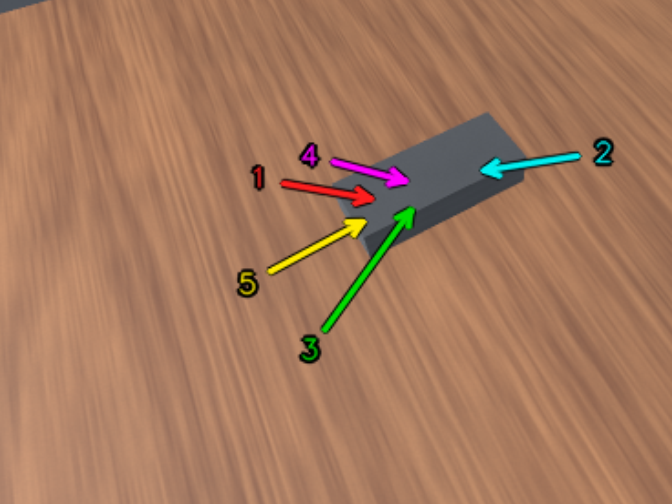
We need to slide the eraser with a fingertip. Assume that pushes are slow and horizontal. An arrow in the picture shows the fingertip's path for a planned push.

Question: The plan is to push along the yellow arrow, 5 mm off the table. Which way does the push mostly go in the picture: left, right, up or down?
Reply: right

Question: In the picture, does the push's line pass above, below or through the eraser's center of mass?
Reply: Through it

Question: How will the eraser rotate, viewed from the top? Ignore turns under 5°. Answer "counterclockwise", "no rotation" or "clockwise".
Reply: no rotation
